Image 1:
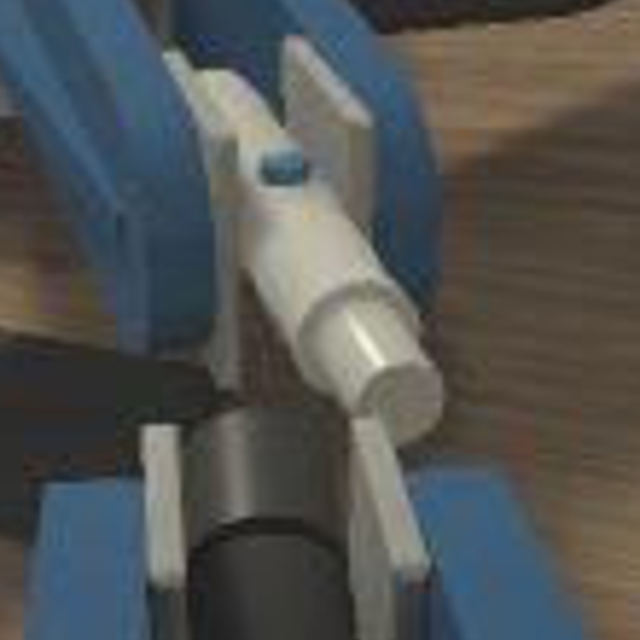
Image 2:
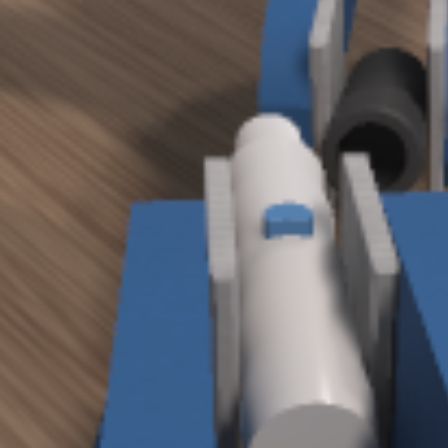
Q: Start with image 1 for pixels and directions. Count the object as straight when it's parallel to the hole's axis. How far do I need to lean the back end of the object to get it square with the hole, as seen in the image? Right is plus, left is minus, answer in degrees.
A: 12°

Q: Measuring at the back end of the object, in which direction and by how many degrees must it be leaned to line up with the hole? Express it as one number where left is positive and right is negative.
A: -12°

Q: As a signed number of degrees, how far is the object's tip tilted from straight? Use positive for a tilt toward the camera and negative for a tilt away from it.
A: +7°

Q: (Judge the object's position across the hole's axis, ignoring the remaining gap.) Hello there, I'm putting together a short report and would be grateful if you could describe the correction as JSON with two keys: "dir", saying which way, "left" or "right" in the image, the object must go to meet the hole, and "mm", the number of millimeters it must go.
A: {"dir": "left", "mm": 8.8}
